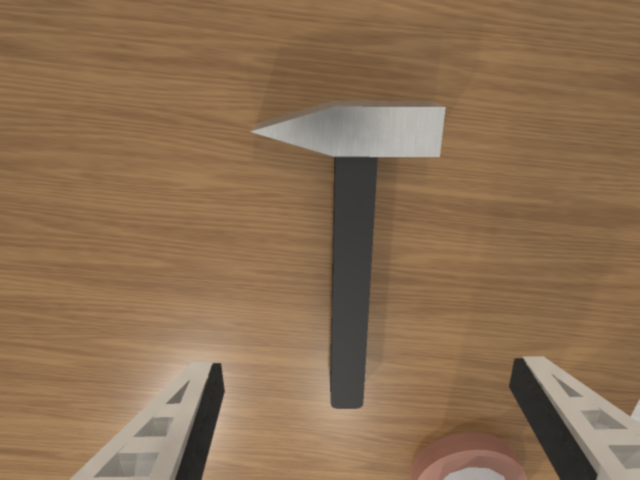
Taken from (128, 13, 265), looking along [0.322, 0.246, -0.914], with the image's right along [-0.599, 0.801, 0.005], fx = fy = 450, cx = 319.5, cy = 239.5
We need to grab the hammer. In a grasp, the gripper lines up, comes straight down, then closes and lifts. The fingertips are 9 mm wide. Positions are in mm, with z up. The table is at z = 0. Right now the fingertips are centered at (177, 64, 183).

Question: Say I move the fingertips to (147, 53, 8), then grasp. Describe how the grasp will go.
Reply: A finger hits the hammer on the way in.

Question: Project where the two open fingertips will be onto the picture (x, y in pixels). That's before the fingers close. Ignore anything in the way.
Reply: (294, 118) and (413, 116)

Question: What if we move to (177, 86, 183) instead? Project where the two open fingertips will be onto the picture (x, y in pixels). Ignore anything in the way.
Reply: (300, 418) and (574, 413)

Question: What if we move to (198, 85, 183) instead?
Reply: (252, 466) and (510, 462)

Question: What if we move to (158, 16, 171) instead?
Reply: (90, 176) and (398, 170)

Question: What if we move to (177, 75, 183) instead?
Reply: (264, 399) and (544, 394)

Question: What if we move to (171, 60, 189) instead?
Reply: (214, 369) and (527, 364)

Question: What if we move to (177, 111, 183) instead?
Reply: (379, 462) and (638, 458)

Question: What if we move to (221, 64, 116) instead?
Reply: (197, 332) and (363, 329)

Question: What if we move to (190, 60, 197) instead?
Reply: (161, 455) and (480, 450)
